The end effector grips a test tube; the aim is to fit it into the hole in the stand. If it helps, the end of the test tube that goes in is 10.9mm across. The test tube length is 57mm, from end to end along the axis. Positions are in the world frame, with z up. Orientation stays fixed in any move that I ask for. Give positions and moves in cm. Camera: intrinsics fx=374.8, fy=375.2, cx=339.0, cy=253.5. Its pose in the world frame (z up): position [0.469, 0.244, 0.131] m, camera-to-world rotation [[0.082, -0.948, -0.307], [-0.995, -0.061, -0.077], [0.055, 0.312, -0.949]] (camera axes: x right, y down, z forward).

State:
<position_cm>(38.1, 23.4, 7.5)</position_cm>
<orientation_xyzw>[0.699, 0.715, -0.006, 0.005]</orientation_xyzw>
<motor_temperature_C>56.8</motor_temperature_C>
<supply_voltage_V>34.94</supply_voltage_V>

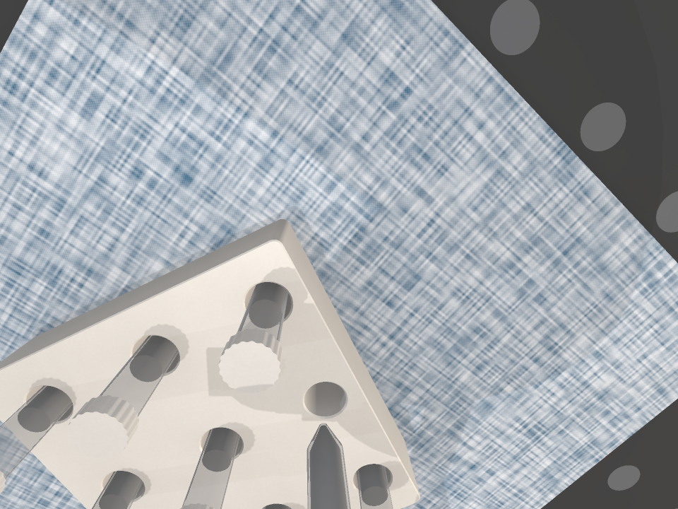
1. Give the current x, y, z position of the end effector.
(38.1, 23.4, 7.5)
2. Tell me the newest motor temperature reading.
56.8 C
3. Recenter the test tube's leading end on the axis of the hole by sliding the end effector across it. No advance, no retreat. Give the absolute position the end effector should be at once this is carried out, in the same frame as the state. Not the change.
(38.6, 23.4, 7.5)
